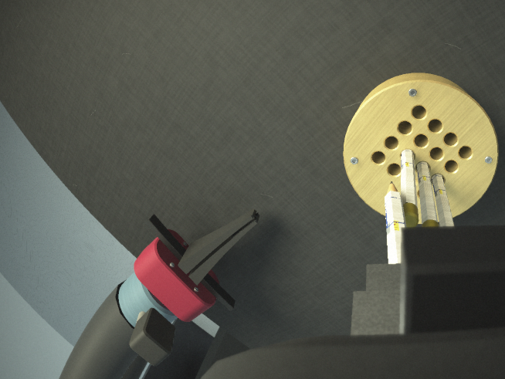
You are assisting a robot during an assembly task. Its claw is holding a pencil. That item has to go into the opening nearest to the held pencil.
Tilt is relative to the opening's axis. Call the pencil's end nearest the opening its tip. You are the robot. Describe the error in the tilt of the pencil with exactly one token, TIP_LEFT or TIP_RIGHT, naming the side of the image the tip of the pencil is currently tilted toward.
TIP_LEFT
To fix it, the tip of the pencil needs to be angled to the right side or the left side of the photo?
It needs to be angled to the right side.
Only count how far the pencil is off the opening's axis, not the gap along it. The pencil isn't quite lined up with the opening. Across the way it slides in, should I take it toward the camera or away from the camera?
toward
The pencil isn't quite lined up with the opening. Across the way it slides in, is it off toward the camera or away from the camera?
away
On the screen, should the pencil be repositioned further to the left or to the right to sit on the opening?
It should be repositioned further to the left.
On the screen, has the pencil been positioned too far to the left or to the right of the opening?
It has been positioned too far to the right.
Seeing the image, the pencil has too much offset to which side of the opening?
The right
